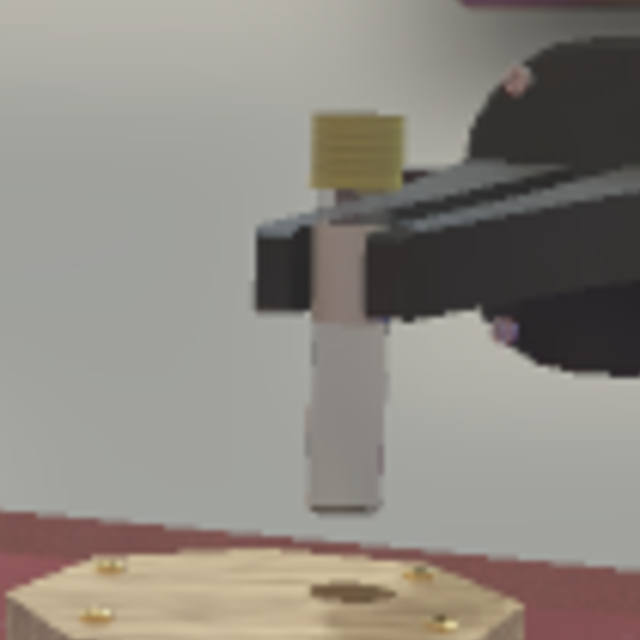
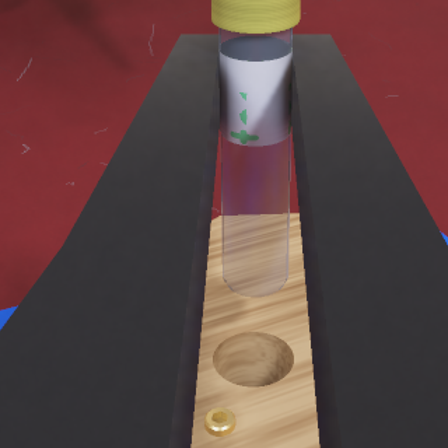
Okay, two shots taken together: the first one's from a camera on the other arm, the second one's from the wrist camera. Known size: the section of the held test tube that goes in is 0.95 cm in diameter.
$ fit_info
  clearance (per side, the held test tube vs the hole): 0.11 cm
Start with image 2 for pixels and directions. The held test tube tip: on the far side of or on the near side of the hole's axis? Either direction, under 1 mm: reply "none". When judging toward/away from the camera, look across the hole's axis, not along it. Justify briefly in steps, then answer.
Image 2: lower end at [255, 279], hole at [253, 358]
Image 1: lower end at [343, 510], hole at [351, 592]
Let g be the gap along the axis, d the offset away from image 2's camera, and s the offset to the right in image 2
s ≈ 0.3 mm
In image 2 it looks 10.7 mm out along the axis: 0.77 g + 0.64 d = 10.7
In image 1 it looks 10.4 mm out along the axis: 0.98 g - 0.2 d + 0.08 s = 10.4
Solving: g = 11.2 mm, d = 3.2 mm
=> far side
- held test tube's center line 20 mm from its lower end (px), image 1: [349, 351]
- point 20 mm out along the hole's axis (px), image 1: [357, 438]
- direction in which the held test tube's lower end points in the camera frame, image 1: [-0.02, 0.96, 0.28]
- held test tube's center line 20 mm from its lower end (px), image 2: [255, 154]
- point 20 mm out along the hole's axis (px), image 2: [253, 238]
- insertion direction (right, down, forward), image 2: [0.00, 0.94, 0.33]
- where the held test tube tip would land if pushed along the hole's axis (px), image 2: [255, 343]
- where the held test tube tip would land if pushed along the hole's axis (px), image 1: [340, 596]
